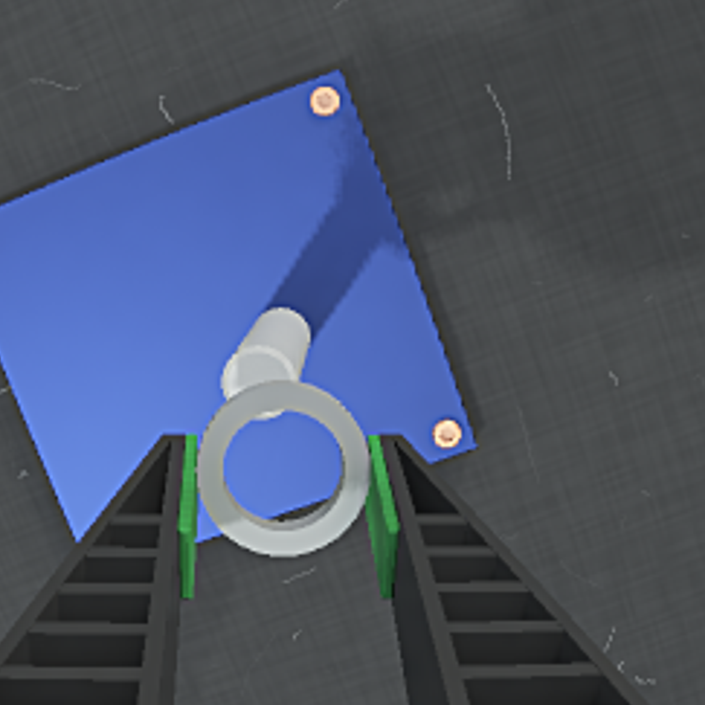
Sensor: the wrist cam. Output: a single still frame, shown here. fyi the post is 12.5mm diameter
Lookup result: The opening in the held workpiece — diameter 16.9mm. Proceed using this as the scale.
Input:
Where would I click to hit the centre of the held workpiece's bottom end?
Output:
[282, 463]

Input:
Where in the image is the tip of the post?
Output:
[258, 383]

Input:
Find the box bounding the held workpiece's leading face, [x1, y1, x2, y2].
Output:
[198, 380, 365, 545]

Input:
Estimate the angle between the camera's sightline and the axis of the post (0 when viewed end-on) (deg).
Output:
11 degrees

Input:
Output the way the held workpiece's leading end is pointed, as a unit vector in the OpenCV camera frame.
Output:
[0.00, -0.21, 0.98]

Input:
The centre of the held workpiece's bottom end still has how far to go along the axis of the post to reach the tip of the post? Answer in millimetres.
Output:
Can't tell exactly when looking along the axis: probably 15 to 35 mm. A look from the side would settle it.

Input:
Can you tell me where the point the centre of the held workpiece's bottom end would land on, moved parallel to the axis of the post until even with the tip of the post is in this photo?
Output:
[293, 421]

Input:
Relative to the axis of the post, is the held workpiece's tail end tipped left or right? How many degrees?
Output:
Right, 6 degrees

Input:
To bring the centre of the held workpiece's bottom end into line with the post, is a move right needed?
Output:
No

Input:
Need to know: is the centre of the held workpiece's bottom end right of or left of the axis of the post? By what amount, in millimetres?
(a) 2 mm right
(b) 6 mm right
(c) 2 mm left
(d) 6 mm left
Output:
b

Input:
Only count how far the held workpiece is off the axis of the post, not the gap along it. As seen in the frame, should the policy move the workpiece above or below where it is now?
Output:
Above

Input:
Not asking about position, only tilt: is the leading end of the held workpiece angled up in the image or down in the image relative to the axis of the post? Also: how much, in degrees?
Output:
Down, 4 degrees

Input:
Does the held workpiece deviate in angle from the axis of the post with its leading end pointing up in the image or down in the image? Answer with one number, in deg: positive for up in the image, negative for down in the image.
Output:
-4
